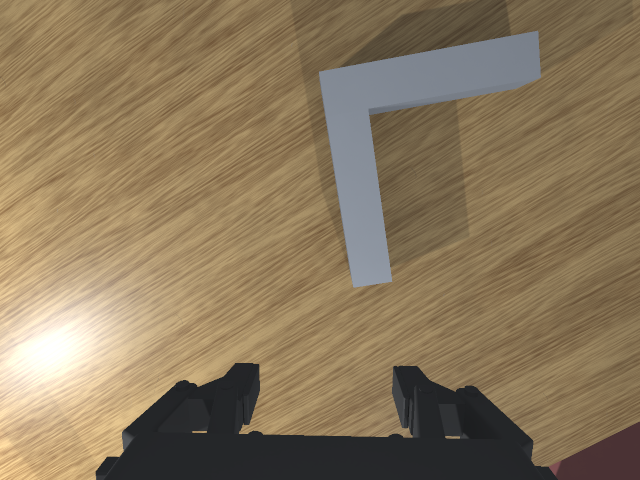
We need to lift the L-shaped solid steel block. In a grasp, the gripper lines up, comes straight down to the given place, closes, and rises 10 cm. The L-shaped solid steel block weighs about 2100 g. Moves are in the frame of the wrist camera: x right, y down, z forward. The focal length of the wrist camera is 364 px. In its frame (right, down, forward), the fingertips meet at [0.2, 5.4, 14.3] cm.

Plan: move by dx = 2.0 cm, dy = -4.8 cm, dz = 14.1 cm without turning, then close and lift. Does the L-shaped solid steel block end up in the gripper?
No.

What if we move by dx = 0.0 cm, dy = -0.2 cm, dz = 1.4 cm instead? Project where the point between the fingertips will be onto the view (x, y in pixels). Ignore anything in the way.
[325, 362]

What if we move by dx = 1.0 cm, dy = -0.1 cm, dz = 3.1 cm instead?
[345, 352]

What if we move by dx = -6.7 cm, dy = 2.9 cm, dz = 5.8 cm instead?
[202, 390]

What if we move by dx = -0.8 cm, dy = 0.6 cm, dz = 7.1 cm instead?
[309, 342]

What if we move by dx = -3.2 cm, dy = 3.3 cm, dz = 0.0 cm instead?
[243, 461]

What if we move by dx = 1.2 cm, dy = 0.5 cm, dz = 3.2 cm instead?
[348, 362]

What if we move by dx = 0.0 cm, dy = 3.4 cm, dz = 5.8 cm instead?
[324, 400]

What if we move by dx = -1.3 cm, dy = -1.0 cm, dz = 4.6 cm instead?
[299, 324]
